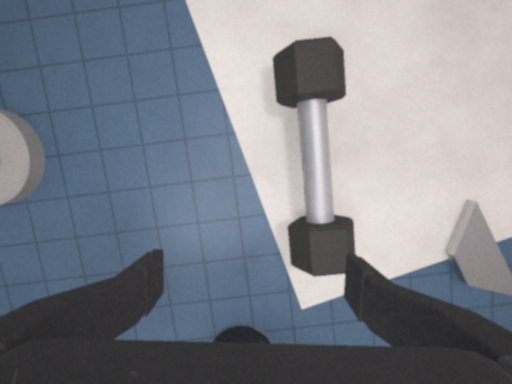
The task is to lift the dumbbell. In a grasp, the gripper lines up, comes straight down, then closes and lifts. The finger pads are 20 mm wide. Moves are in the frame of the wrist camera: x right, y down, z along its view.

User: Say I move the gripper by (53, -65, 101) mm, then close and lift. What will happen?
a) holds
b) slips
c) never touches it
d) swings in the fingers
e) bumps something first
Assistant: a

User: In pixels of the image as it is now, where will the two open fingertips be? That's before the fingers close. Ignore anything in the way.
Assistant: (263, 163) and (368, 165)

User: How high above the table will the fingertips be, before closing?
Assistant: 19 mm

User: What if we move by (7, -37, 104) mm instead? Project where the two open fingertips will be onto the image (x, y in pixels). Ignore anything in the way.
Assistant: (211, 194) and (314, 197)

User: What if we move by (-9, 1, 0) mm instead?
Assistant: (146, 272) and (327, 277)

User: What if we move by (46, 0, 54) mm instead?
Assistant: (255, 248) and (385, 251)

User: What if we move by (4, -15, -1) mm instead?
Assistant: (172, 242) and (354, 246)

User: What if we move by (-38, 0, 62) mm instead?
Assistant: (140, 246) and (265, 249)

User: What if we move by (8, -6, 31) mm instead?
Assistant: (193, 246) and (341, 249)
